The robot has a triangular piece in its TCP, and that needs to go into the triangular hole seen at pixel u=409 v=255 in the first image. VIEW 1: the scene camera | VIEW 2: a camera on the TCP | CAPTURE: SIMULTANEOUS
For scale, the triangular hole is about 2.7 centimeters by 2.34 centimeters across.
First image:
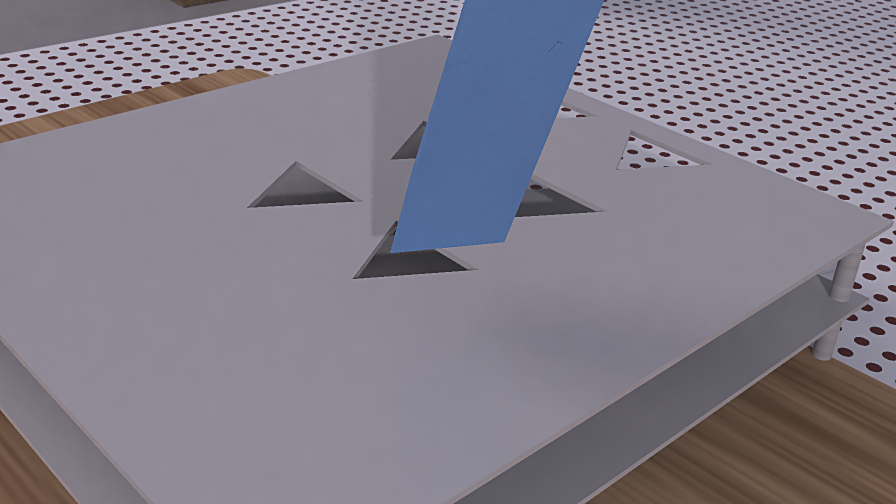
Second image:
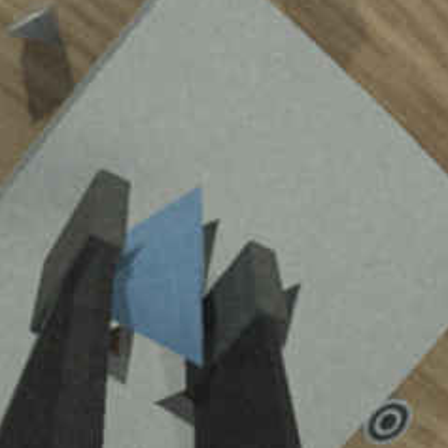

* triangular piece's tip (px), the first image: [435, 222]
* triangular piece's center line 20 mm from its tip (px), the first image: [463, 141]
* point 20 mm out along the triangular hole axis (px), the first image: [412, 171]
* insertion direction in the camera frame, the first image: [-0.05, 0.86, 0.51]
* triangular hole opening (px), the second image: [189, 255]
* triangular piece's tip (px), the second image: [178, 226]
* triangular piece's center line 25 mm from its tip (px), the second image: [175, 238]
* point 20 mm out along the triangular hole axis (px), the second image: [203, 277]
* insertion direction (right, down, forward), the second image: [-0.18, -0.33, 0.93]
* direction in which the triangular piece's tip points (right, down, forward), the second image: [0.06, -0.15, 0.99]
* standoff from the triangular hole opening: 18 mm
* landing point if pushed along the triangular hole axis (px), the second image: [167, 209]
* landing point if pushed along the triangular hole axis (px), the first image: [431, 298]
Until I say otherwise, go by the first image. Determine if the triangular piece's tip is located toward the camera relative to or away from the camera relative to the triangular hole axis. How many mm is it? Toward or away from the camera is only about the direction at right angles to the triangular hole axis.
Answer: toward, 17 mm
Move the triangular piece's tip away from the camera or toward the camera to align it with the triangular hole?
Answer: away
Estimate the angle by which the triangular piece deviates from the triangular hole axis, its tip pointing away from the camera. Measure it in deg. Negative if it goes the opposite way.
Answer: +13
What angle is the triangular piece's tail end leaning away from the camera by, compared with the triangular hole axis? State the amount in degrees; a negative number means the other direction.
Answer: -13
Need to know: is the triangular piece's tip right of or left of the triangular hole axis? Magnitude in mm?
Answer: right, 5 mm
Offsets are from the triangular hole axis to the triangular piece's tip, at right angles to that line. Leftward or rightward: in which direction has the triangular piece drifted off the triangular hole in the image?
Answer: Rightward
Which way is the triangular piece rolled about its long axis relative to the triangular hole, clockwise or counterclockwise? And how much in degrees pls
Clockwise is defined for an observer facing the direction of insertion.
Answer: counterclockwise, 11°
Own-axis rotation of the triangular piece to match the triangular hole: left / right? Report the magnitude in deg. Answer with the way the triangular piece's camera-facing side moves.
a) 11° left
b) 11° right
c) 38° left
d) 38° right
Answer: a
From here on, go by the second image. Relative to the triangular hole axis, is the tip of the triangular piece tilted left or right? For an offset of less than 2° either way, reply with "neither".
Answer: right
